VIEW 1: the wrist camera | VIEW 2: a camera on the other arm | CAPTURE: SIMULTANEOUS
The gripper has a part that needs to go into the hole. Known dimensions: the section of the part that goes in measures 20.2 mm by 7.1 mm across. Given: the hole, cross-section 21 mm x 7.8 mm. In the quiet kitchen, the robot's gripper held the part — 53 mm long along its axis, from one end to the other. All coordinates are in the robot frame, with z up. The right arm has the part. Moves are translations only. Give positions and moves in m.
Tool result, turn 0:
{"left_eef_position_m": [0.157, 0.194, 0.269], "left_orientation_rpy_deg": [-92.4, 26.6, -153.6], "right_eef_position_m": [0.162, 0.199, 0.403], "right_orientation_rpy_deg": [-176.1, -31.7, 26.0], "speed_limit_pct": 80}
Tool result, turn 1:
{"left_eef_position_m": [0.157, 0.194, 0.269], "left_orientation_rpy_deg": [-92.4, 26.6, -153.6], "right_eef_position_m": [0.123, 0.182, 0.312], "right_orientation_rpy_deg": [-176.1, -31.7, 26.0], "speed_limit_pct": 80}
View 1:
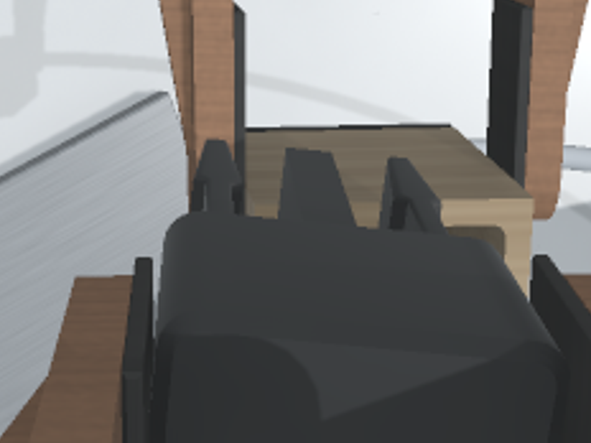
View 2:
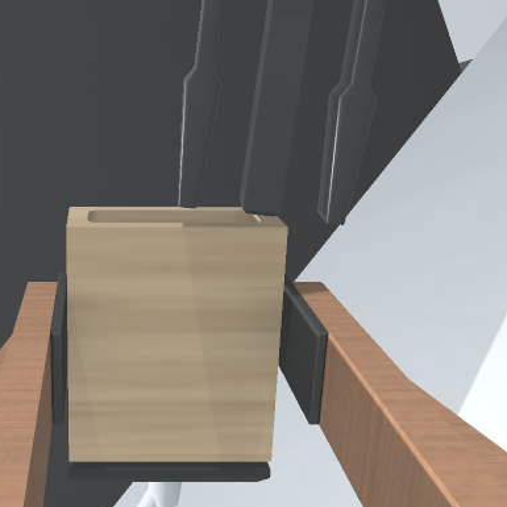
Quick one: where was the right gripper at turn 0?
[0.162, 0.199, 0.403]

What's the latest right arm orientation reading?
[-176.1, -31.7, 26.0]

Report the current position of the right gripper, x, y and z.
[0.123, 0.182, 0.312]
